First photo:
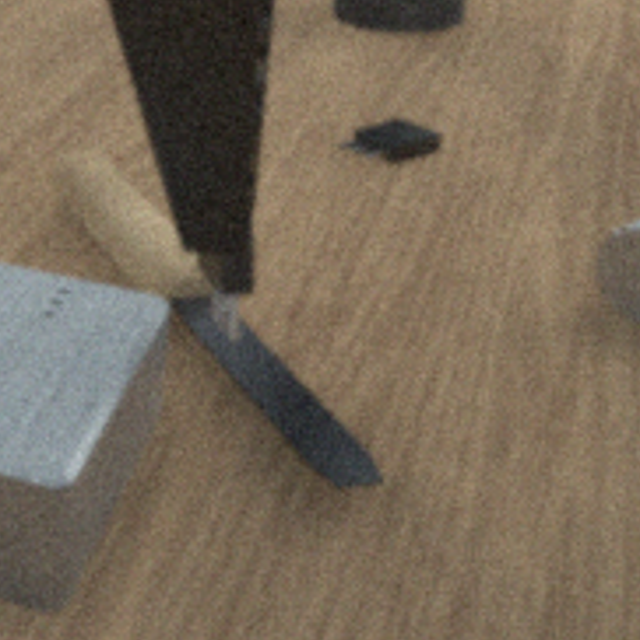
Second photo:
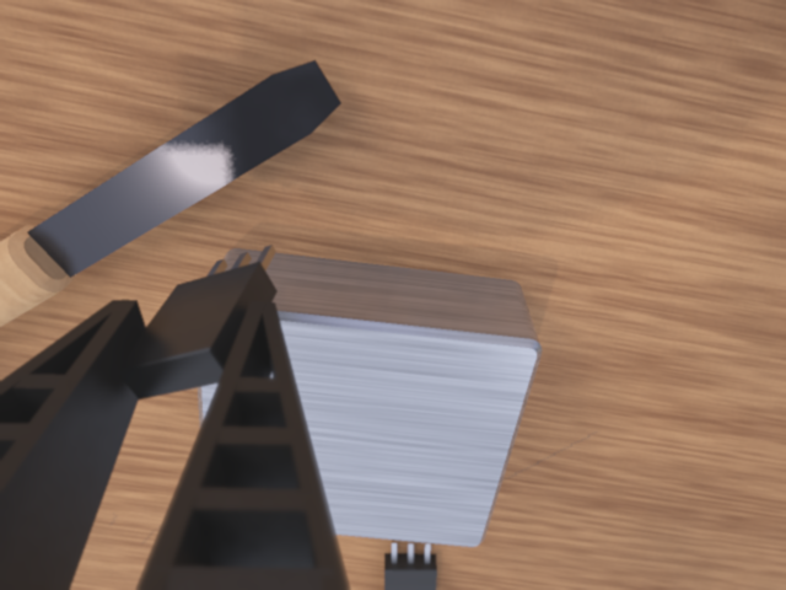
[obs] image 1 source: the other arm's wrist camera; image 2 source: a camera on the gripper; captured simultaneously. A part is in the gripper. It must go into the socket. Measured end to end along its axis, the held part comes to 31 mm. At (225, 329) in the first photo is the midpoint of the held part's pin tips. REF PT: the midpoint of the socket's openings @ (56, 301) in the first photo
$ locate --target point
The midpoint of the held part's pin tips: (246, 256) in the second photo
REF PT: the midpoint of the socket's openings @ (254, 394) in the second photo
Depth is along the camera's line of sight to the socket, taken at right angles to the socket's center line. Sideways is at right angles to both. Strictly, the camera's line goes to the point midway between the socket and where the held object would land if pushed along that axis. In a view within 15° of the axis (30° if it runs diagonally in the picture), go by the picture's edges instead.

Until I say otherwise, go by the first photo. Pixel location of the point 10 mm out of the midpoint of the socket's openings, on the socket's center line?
(58, 255)

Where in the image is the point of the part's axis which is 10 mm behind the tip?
(224, 278)

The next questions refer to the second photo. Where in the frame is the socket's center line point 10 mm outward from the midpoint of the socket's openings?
(243, 428)

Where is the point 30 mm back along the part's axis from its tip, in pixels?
(175, 371)

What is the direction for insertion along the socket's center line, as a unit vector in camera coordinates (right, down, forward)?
[0.01, -0.51, 0.86]

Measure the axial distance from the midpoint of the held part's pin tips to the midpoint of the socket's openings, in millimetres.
1 mm

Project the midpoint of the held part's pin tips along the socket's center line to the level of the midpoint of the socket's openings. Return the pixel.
(247, 253)

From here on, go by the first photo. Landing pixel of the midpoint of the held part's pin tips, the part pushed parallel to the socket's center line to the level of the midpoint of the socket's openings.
(224, 334)

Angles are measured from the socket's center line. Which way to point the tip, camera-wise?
Away from the camera.

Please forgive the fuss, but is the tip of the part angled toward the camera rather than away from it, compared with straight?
Yes

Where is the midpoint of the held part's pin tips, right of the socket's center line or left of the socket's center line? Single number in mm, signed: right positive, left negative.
32

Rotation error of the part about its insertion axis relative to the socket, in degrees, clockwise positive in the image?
-28

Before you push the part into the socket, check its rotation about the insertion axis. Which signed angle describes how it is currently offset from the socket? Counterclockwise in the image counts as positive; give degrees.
+28°

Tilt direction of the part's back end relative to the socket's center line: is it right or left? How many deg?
Left, 5°

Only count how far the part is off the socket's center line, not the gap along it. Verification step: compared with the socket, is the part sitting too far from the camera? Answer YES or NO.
NO

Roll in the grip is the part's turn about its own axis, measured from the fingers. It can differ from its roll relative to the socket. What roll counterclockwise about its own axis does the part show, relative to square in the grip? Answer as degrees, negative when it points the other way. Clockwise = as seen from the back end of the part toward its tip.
22

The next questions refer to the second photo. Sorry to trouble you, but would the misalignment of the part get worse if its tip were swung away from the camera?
No

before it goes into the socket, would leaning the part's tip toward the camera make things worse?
yes
